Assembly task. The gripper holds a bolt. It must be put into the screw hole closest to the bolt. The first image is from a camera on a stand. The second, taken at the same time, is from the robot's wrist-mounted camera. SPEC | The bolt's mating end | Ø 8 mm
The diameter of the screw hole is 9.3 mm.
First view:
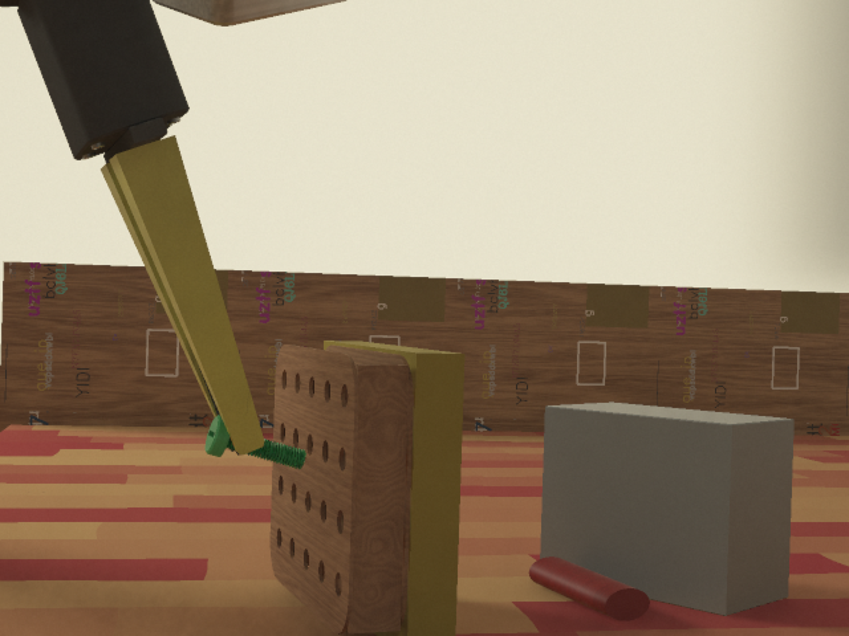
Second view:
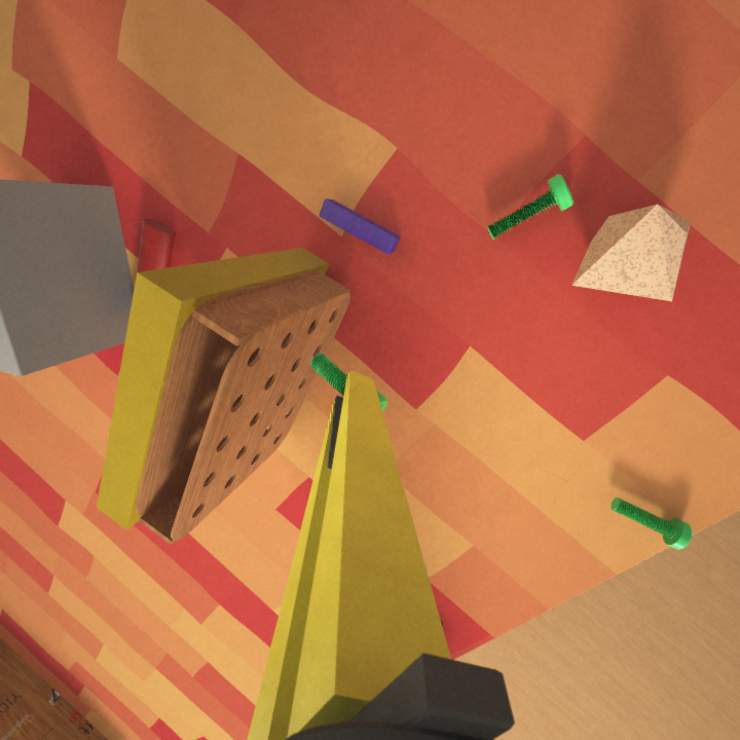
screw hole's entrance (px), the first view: (342, 459)
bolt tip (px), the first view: (302, 460)
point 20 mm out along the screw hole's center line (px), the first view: (292, 459)
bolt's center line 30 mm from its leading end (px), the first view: (228, 438)
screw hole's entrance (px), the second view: (287, 339)
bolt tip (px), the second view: (316, 359)
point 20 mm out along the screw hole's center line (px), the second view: (324, 363)
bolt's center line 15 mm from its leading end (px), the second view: (339, 380)
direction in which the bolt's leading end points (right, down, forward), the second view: [-0.71, -0.61, 0.36]
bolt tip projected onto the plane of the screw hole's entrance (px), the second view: (287, 341)
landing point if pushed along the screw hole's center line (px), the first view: (341, 459)
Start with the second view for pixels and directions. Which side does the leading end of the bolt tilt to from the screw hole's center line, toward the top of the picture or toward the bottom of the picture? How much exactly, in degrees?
up, 8.4 deg
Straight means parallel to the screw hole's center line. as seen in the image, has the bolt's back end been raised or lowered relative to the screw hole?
it's been lowered.
